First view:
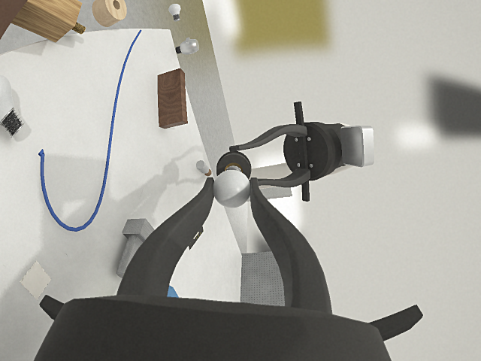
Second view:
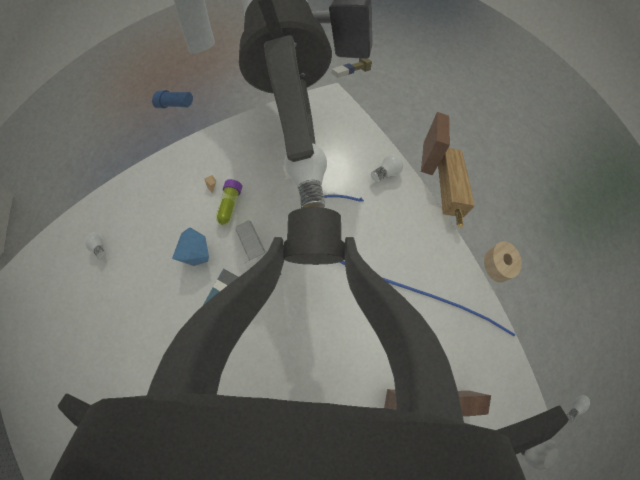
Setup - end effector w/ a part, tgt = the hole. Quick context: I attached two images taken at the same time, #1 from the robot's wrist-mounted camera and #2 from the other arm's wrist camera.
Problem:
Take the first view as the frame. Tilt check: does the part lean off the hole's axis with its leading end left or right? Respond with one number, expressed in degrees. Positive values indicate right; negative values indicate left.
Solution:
+1
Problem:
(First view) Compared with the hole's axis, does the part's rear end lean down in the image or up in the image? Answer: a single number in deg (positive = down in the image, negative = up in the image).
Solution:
+10
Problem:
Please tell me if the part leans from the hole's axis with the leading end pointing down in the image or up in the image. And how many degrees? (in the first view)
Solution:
Up, 10°
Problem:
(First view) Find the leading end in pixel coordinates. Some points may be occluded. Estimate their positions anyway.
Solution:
(233, 173)
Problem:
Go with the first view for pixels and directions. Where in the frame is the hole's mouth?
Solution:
(233, 171)
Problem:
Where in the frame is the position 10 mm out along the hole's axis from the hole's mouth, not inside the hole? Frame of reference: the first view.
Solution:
(233, 173)
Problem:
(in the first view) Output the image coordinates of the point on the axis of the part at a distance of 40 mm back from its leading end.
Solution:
(231, 195)
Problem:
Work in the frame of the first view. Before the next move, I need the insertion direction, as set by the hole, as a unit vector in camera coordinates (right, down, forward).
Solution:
[-0.04, -0.22, 0.97]
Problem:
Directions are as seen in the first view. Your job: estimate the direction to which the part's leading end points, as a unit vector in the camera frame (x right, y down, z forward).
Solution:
[-0.01, -0.39, 0.92]
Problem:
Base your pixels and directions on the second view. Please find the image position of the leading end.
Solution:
(313, 207)
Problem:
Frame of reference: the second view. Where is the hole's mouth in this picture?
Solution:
(314, 216)
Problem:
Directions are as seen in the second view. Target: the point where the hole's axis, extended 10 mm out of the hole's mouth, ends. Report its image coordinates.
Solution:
(314, 199)
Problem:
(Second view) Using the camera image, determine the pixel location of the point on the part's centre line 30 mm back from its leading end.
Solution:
(305, 163)
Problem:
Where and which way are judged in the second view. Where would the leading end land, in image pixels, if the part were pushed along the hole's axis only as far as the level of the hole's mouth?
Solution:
(313, 216)
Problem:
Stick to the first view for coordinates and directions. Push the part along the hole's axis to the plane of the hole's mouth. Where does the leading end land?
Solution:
(233, 172)
